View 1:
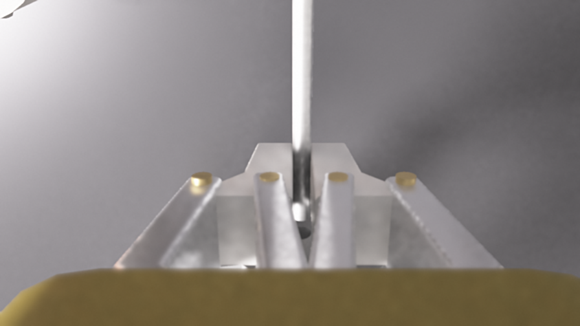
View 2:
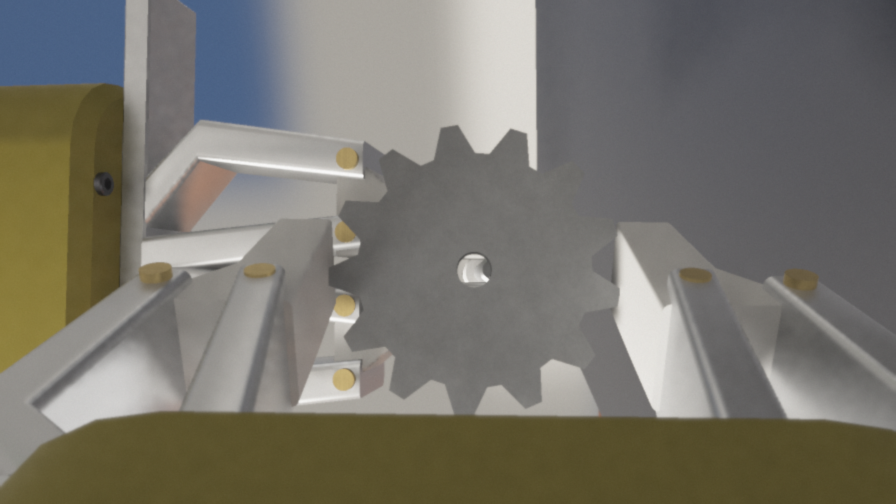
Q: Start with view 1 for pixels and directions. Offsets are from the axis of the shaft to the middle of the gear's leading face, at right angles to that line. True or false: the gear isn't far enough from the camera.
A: True
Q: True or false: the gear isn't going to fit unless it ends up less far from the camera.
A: False
